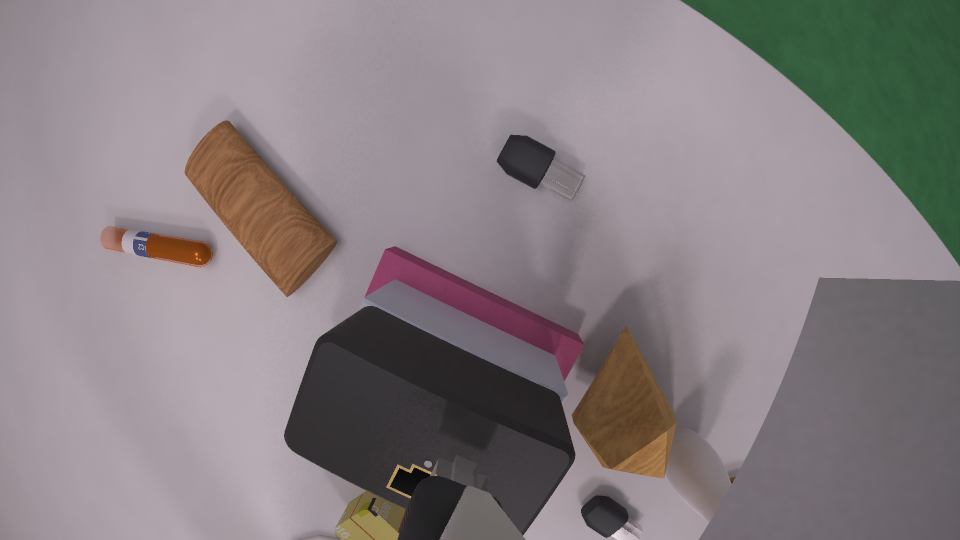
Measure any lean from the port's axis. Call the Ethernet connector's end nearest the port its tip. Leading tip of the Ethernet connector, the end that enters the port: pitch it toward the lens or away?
Toward the lens
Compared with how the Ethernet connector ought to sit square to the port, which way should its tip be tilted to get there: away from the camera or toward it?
Toward it
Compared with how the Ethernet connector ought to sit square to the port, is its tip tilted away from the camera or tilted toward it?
Away from the camera
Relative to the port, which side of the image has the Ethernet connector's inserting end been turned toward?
Left
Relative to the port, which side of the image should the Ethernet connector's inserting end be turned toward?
Right
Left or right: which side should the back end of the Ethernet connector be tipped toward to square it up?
Left
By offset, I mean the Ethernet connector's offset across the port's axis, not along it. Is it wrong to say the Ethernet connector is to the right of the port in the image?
No
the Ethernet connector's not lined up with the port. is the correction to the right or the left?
to the left
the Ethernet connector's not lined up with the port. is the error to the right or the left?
to the right
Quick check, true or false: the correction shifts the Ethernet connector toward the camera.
False
